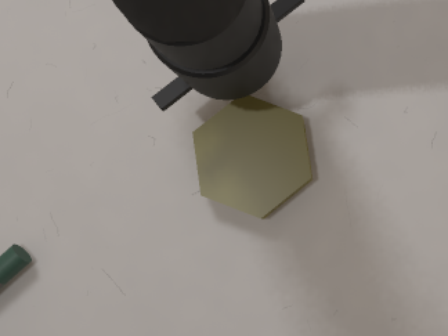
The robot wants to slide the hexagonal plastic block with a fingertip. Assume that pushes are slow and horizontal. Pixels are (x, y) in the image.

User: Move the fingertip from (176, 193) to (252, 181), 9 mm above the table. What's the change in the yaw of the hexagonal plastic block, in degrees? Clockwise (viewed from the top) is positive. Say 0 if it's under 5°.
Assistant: -27
